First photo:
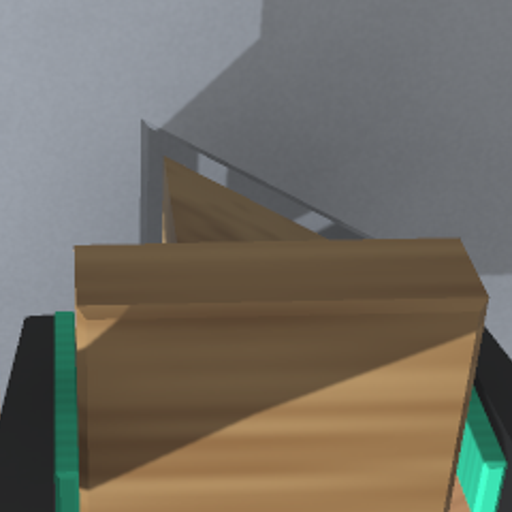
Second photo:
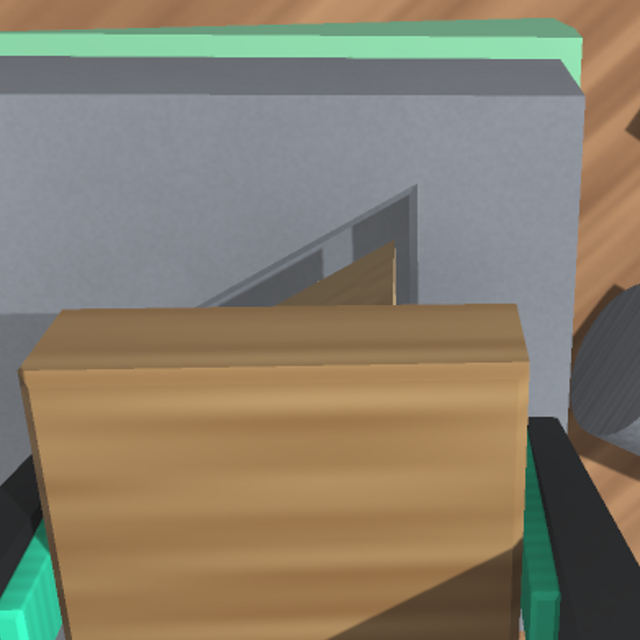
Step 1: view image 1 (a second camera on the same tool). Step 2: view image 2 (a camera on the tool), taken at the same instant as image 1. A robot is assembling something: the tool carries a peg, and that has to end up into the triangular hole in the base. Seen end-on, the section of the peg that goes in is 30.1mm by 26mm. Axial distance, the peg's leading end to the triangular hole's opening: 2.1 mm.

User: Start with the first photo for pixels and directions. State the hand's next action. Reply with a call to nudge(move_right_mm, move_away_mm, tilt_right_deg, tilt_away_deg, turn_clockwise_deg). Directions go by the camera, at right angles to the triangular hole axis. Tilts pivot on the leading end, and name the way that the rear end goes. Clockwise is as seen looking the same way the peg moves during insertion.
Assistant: nudge(0.0, 1.1, 0, 0, 0)
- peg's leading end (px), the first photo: (227, 257)
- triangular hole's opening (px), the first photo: (227, 255)
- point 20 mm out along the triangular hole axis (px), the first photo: (245, 341)
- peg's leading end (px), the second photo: (326, 353)
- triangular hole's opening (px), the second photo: (325, 337)
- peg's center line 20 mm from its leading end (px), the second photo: (313, 438)
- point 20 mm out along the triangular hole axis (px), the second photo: (311, 419)
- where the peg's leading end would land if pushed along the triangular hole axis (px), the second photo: (327, 345)
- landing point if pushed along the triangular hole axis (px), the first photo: (225, 248)
